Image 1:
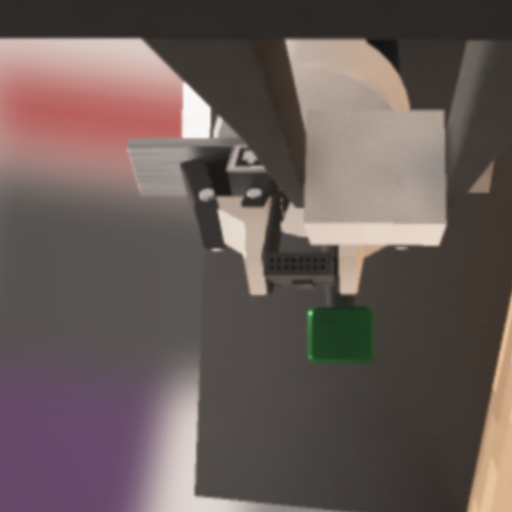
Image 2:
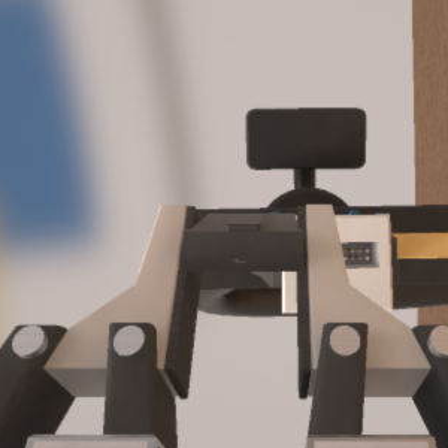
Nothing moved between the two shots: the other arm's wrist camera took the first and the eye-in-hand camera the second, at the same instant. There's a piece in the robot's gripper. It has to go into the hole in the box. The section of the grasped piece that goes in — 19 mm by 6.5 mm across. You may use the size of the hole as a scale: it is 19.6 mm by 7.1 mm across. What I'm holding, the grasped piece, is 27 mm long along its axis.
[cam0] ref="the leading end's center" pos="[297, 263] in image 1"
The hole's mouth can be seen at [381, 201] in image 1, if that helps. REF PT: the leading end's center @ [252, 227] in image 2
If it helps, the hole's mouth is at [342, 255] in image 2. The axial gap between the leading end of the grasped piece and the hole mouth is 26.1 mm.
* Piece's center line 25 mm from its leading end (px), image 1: [306, 273]
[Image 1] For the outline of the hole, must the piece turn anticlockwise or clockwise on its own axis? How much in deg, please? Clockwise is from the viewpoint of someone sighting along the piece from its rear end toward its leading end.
Anticlockwise, 1°
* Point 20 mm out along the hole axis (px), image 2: [353, 261]
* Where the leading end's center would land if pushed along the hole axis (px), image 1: [284, 234]
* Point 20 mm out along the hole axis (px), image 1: [380, 228]
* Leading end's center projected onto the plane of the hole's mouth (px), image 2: [257, 225]
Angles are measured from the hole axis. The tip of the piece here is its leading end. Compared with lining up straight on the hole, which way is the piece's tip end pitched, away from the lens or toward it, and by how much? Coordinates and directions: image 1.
Toward the lens, 8°
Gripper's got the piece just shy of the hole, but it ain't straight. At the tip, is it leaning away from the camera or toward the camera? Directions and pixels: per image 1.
Toward
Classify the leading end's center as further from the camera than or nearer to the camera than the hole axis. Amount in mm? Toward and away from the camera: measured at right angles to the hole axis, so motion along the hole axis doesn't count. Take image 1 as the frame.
Nearer, 3.8 mm
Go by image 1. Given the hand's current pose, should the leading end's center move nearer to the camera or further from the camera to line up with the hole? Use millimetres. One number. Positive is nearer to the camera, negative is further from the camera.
-3.8
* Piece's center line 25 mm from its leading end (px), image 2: [243, 249]
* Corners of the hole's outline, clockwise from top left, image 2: [306, 243], [378, 241], [379, 268], [307, 269]
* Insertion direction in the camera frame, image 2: [-0.01, 0.08, 1.00]
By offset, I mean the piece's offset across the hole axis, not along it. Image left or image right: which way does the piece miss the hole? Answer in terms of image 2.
Image left
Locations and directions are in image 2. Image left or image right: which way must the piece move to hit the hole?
Image right
